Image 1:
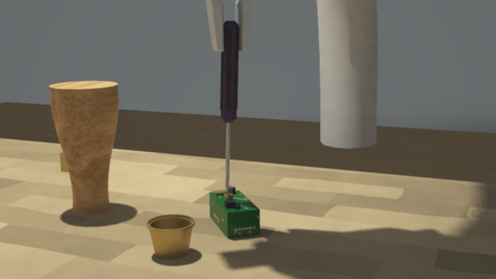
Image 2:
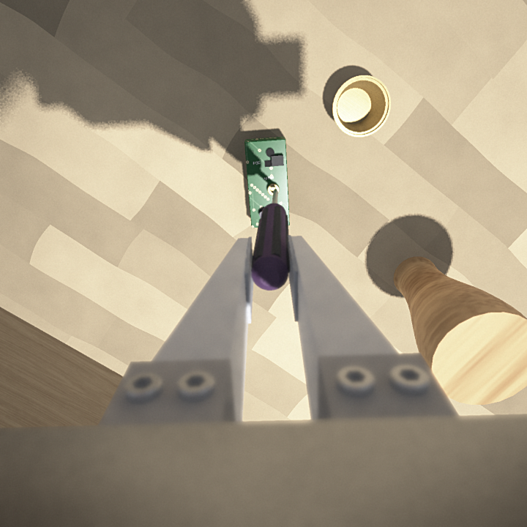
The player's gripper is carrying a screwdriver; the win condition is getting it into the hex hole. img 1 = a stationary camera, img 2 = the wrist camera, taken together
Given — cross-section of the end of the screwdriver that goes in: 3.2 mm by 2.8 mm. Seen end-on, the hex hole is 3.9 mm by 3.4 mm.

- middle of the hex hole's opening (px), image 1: (228,194)
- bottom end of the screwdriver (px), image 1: (227,187)
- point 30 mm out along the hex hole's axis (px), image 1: (228,157)
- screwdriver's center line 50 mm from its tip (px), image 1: (228,125)
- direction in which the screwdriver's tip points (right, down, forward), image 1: [-0.03, 0.98, 0.18]
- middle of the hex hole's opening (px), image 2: (273,189)
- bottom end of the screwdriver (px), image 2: (275,190)
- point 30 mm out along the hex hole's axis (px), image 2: (274,200)
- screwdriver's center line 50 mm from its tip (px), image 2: (274,212)
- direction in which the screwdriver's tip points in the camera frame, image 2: [0.05, -0.39, 0.92]
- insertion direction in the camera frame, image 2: [0.01, -0.37, 0.93]
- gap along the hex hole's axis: 6.2 mm
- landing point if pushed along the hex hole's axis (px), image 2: (275,189)
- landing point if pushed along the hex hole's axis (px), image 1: (227,194)

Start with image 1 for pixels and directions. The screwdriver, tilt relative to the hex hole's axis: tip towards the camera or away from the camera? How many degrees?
towards, 1°

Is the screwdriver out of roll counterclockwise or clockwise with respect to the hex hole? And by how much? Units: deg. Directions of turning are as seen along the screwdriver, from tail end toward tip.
Unclear from this view: somewhere between 9° clockwise and 38° counterclockwise. A closer look or another angle would help.

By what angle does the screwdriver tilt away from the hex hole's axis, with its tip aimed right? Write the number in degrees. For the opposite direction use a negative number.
-2

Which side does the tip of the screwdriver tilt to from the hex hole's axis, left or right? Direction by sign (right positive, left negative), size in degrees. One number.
-2

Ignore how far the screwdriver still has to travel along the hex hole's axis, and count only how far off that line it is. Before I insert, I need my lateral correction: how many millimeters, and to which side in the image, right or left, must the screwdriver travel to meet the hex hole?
1.1 mm, right

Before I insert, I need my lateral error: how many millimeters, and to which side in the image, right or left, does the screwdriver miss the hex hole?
1.1 mm, left

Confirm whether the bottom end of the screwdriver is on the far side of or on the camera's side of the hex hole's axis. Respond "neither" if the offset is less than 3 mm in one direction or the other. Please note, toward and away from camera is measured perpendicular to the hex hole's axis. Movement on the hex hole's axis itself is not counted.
neither
